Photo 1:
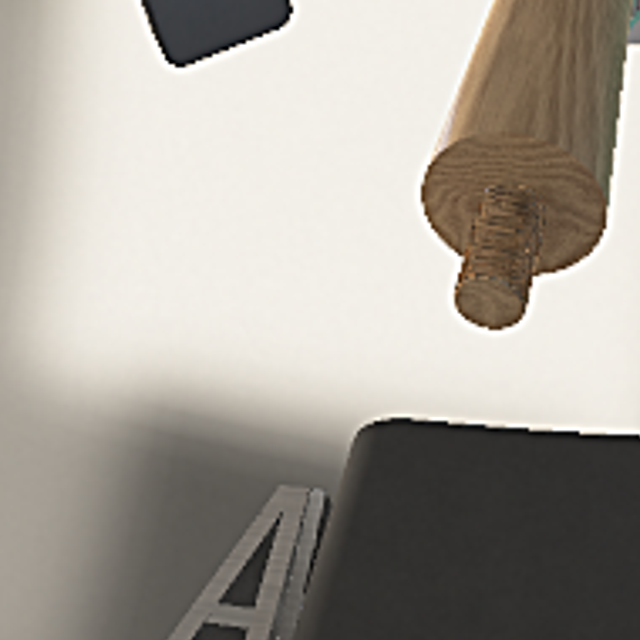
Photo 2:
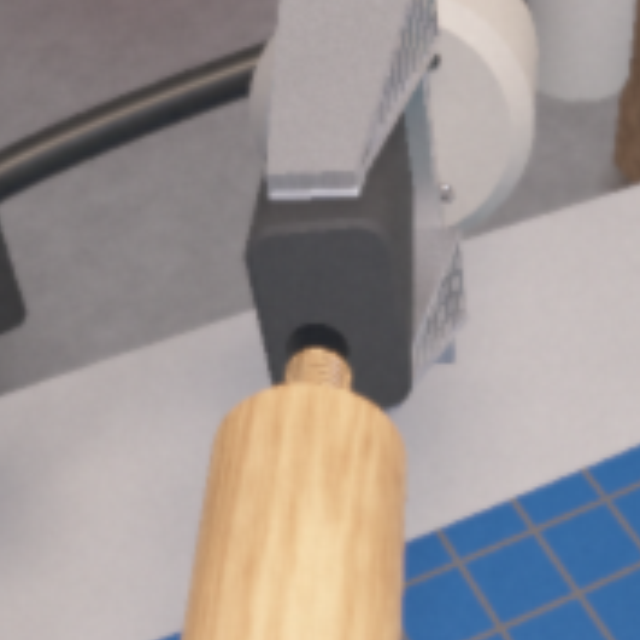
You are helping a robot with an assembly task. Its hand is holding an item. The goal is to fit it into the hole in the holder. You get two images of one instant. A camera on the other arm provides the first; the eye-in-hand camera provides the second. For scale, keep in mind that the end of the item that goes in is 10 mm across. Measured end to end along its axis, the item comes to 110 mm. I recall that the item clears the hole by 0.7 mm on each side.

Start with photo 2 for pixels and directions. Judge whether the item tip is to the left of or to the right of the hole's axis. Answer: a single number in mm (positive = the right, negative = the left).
0.6
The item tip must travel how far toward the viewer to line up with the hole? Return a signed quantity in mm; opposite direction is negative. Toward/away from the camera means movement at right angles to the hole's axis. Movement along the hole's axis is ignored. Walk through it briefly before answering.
Photo 2: tip at (318, 374), hole at (317, 349)
Photo 1: tip at (489, 306), hole at (593, 480)
Let g be the gap along the axis, d the offset away from photo 2's camera, and s the offset to the right in photo 2
s ≈ 0.6 mm
In photo 2 it looks 3.7 mm out along the axis: 0.6 g + 0.8 d = 3.7
In photo 1 it looks -16.4 mm across the axis (right is positive): 0.94 d + 0.35 s = -16.4
Solving: g = 29.7 mm, d = -17.7 mm
Answer: -17.7
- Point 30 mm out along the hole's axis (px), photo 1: (619, 286)
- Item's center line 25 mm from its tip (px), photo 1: (518, 185)
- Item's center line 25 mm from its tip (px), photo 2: (306, 487)
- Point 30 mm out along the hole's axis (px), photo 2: (304, 461)
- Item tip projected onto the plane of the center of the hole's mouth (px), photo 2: (330, 266)
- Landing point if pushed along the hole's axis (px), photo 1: (443, 493)
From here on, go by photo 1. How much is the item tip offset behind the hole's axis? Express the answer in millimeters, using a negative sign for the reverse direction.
8.1
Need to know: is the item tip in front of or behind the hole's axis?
Behind
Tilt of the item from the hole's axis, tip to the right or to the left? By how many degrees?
0 degrees
